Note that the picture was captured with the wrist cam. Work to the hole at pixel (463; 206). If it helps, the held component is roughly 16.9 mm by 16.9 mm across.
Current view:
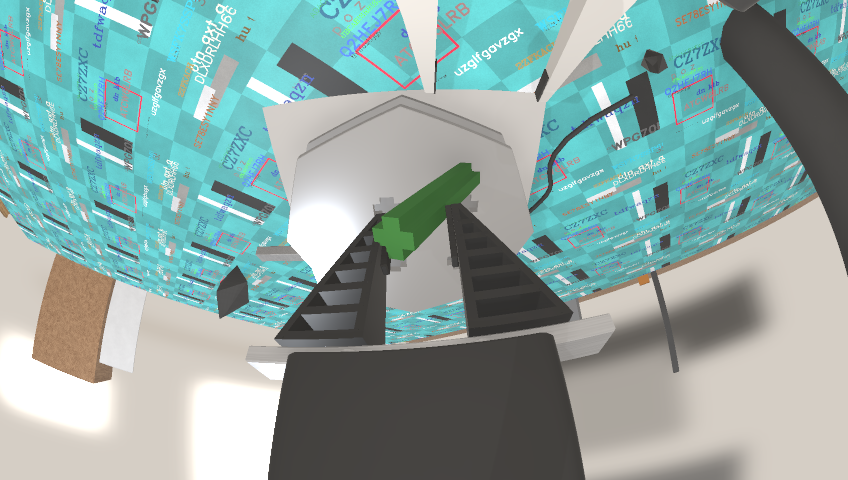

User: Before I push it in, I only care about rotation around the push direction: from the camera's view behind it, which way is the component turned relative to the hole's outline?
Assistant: Counterclockwise
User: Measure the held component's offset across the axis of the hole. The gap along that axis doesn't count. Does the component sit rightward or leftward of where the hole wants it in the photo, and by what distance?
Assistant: Rightward, 7 mm
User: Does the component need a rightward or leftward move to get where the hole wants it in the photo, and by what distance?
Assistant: Leftward, 7 mm
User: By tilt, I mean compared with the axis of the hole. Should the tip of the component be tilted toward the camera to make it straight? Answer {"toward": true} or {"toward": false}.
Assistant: {"toward": true}
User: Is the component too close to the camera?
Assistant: Yes.
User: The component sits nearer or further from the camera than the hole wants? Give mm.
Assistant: Nearer, 26 mm.
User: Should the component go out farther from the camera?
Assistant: Yes
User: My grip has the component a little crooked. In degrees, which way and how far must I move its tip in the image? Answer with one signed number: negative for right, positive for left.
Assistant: 21.9°
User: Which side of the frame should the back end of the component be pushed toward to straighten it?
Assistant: Right
